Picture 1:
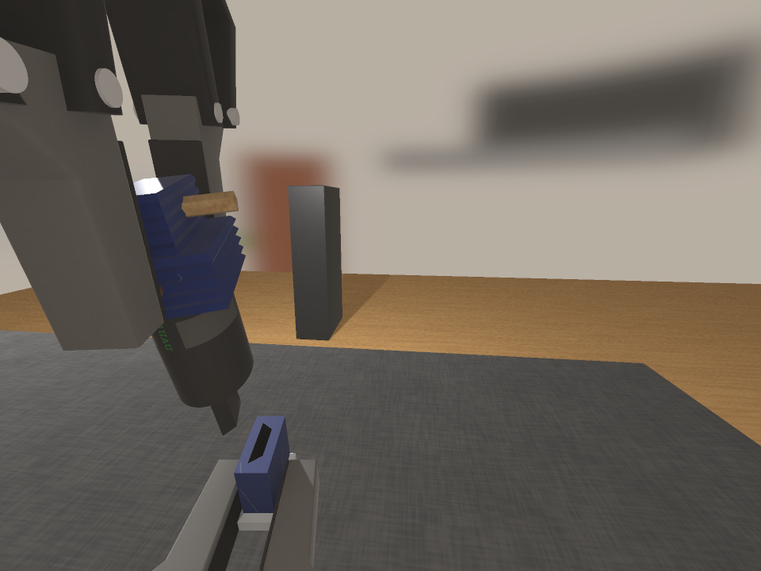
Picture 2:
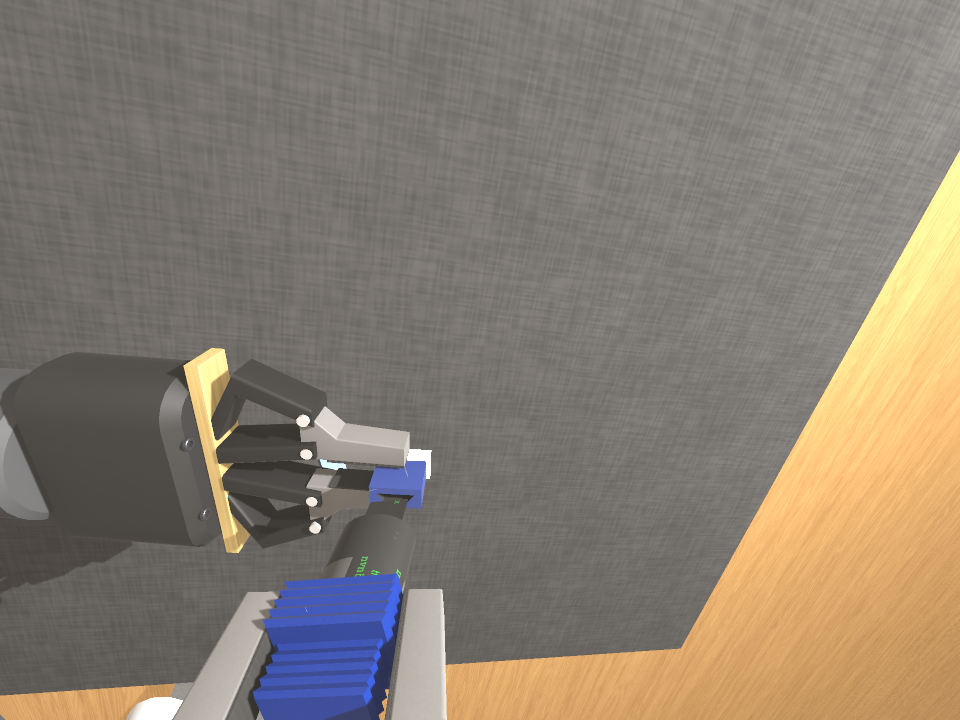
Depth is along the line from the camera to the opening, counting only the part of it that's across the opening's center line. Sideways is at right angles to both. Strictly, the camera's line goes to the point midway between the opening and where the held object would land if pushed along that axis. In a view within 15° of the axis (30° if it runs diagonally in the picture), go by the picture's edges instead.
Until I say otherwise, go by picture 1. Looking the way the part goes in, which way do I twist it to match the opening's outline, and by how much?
Clockwise, 12.5°
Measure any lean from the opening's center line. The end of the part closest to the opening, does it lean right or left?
It leans right.
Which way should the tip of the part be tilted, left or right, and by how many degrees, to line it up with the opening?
Left, 5.3 degrees
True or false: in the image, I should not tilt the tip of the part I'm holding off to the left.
False
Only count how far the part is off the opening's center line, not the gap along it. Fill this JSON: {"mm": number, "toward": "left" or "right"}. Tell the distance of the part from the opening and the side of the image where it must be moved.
{"mm": 6, "toward": "right"}
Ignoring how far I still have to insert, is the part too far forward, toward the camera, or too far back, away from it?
It's too far back.
